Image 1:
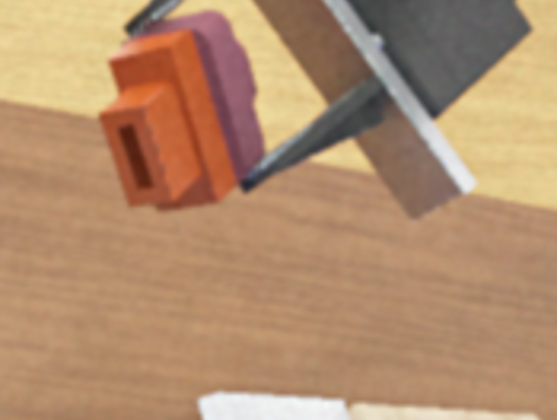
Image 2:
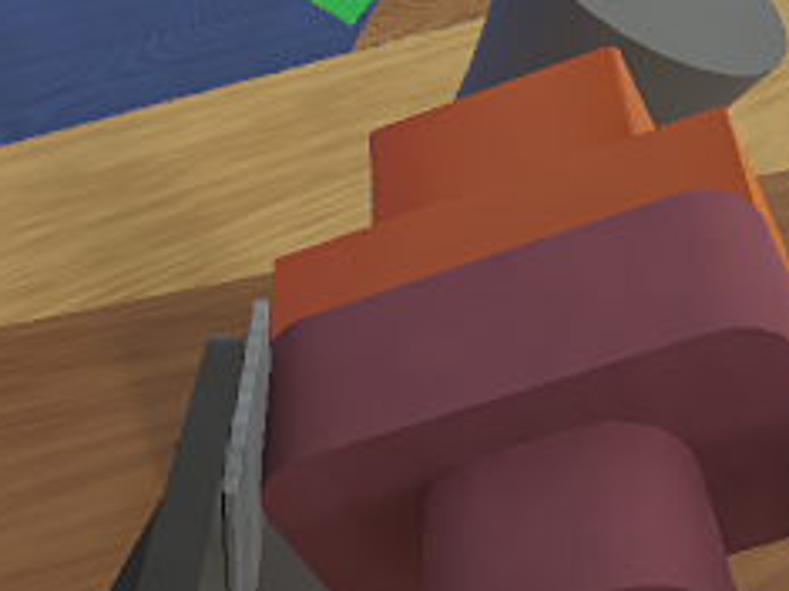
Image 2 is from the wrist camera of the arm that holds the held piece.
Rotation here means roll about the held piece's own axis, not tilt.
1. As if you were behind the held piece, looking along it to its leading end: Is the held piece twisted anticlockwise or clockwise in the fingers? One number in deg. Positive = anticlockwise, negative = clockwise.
24
